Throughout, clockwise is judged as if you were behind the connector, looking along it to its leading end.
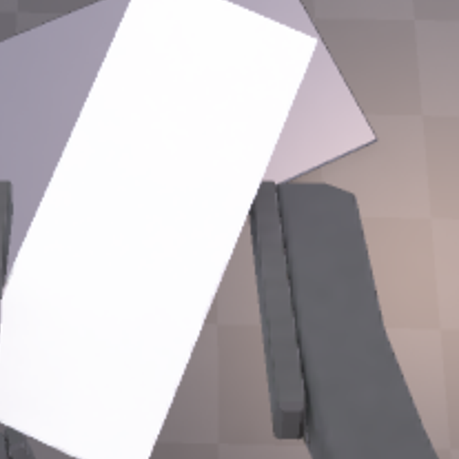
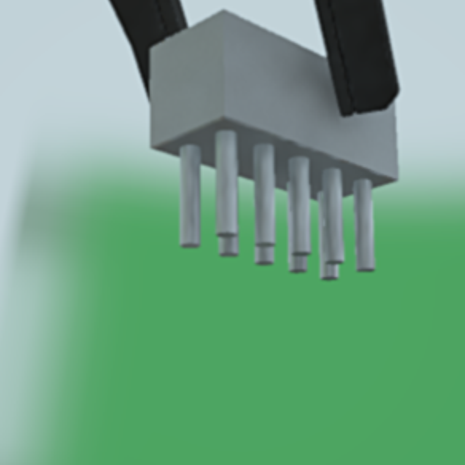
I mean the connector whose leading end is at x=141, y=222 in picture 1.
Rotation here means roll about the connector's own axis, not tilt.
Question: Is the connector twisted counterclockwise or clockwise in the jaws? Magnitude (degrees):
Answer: 23.7° clockwise
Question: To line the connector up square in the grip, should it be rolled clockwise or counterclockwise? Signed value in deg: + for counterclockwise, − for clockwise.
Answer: +23.7
